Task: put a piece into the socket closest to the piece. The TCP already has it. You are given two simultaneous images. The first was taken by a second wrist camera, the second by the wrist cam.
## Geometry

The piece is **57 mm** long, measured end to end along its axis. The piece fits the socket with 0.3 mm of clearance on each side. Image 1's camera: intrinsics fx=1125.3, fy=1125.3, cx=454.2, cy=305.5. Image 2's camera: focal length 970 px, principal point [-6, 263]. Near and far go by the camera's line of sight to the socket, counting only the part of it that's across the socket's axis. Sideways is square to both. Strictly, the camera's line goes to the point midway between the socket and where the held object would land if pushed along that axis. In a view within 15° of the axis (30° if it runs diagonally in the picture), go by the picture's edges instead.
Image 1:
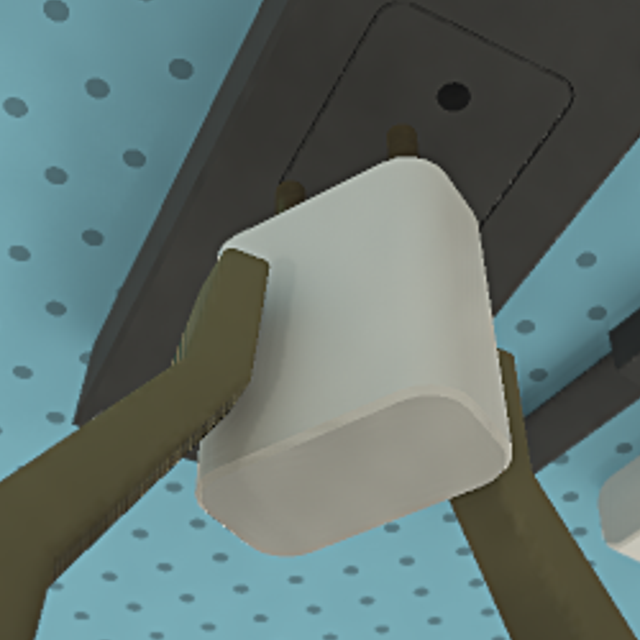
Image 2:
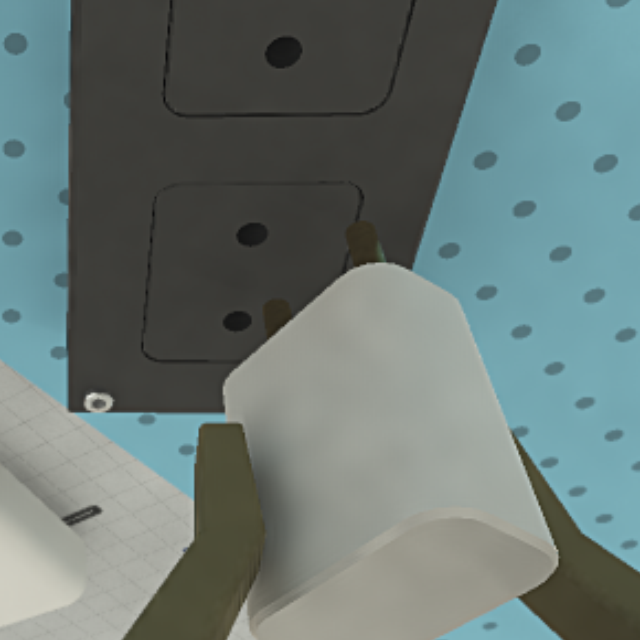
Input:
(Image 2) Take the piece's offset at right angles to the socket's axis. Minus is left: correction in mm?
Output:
-11.1 mm
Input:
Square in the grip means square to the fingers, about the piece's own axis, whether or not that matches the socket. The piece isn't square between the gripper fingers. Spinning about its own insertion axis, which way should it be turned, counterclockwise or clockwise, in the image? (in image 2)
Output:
counterclockwise
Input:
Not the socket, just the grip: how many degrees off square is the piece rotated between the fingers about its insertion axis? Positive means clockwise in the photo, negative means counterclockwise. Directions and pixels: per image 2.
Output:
32°
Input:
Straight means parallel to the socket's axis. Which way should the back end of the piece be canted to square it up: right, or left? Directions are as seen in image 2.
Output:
It should be canted right.
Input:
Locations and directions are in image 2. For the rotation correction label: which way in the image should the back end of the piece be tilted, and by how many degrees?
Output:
Right, 3°
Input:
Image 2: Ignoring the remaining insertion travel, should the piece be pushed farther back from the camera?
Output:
Yes.
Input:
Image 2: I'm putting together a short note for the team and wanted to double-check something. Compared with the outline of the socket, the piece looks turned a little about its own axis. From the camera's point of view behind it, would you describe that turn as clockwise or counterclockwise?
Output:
Clockwise
